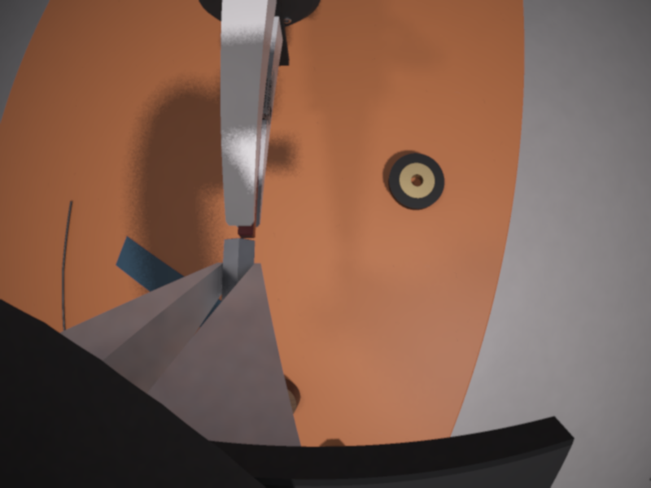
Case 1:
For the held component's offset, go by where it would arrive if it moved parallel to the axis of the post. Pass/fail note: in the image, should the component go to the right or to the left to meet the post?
To the right
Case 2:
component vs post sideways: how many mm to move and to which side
2.6 mm, right
